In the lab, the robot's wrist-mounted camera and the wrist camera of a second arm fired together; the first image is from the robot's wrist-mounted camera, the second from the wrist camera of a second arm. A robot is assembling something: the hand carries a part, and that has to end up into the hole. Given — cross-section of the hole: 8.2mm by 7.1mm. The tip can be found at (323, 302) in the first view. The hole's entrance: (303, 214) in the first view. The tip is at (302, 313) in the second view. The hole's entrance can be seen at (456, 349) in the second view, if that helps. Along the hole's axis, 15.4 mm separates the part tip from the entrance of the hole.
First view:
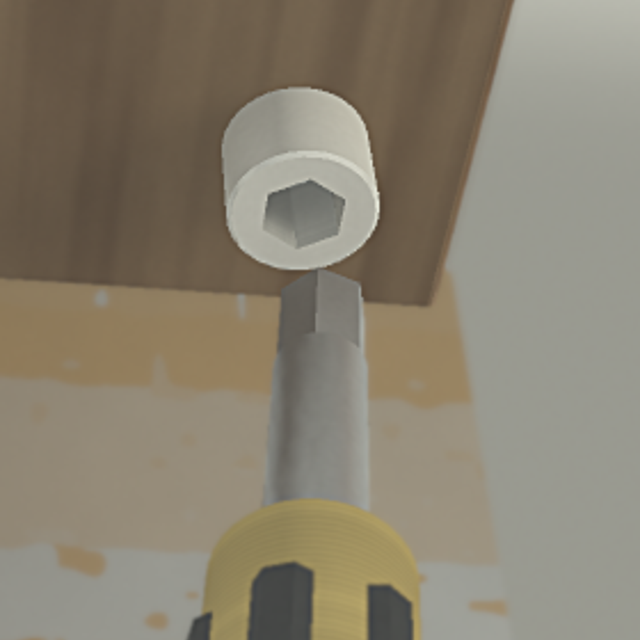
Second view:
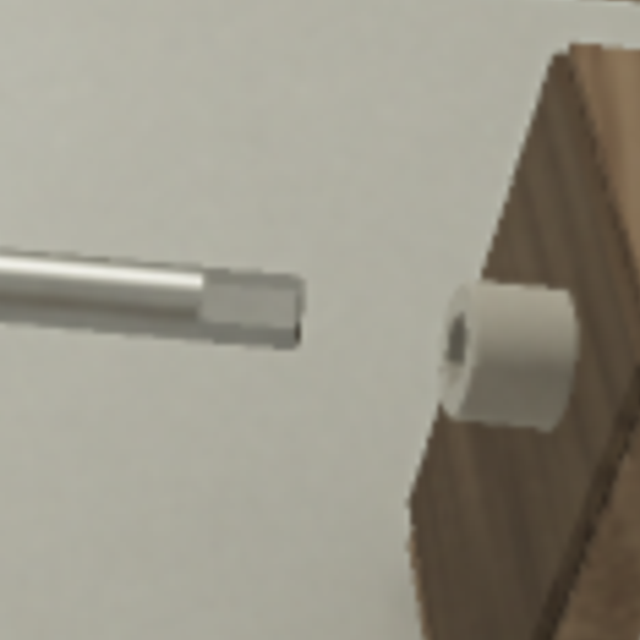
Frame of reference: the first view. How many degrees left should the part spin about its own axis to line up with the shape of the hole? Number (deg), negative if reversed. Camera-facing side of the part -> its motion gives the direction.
-15
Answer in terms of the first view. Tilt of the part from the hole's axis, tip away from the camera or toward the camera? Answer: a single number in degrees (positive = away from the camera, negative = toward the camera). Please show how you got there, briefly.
If it were straight, the part would be seen about 42° from end-on
It's seen about 33° from end-on
Its rear end leans 42 - 33 = 9° toward the camera, so its tip points away from the camera
=> 9
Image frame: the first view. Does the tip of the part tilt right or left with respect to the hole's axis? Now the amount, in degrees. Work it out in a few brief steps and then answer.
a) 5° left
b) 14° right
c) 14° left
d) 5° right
Tip at (323, 302)
30 mm back along its center line: (314, 540)
If it were straight, that would be at (360, 588)
The difference has a component of 39.5 px left
At about 14.4 px/mm, that's 39.5 / 14.4 = 2.7 mm
Its rear end leans asin(2.7 / 30) = 5° that way, so its tip points right
=> d
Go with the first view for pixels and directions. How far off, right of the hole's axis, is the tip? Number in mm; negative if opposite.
0.7
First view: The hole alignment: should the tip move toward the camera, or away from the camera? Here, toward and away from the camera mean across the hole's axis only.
away
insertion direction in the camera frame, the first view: [-0.09, -0.59, 0.80]
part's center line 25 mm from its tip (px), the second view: (53, 290)
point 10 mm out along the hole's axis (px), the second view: (358, 339)
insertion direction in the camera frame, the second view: [0.99, 0.11, 0.10]
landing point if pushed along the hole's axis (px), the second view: (452, 329)
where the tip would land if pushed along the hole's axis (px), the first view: (308, 187)
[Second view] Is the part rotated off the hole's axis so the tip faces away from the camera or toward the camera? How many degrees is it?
toward, 11°
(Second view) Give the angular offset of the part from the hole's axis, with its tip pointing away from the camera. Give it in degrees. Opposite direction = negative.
-11
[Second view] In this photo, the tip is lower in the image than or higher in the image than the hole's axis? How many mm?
higher, 1.9 mm
